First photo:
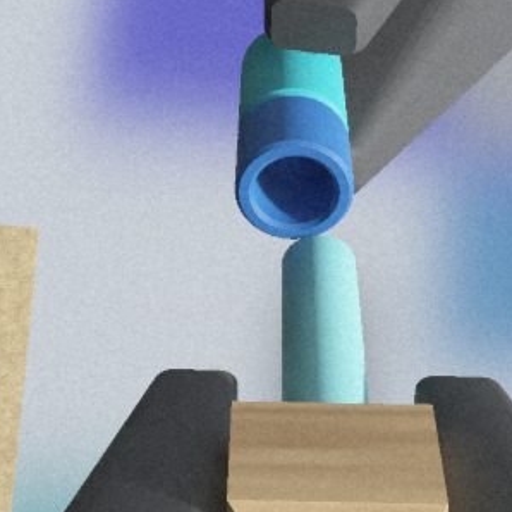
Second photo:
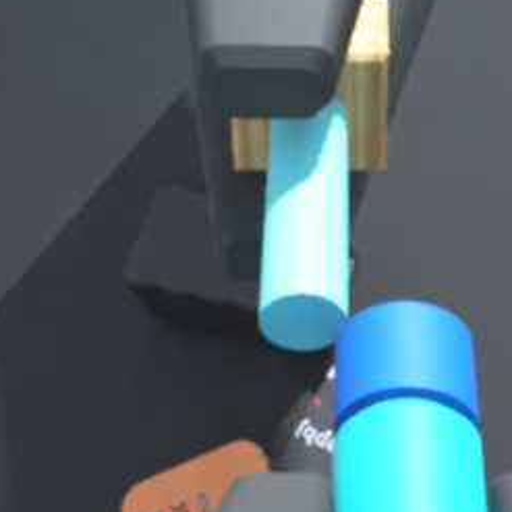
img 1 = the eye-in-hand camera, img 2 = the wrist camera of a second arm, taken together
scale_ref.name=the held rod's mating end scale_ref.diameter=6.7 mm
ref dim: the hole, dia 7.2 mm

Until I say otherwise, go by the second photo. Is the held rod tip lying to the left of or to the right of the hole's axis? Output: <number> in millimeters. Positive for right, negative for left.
-7.7
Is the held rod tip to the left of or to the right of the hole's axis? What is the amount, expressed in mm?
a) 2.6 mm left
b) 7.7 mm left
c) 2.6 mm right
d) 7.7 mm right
b
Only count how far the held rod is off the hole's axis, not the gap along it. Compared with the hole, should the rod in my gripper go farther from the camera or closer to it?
It should go farther from the camera.
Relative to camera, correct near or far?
Far
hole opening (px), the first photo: [294, 193]
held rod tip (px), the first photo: [318, 264]
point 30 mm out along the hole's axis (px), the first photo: [300, 460]
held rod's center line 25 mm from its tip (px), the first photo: [329, 487]
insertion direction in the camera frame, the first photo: [0.02, -0.45, 0.89]
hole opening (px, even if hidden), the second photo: [403, 343]
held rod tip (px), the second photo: [303, 321]
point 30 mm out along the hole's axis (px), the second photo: [394, 89]
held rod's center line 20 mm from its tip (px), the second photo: [308, 142]
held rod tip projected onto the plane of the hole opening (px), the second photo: [302, 323]
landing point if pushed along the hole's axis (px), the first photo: [318, 263]
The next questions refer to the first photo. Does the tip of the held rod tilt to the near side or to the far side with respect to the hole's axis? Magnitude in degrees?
0°
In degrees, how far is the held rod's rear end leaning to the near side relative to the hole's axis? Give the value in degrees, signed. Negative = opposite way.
0
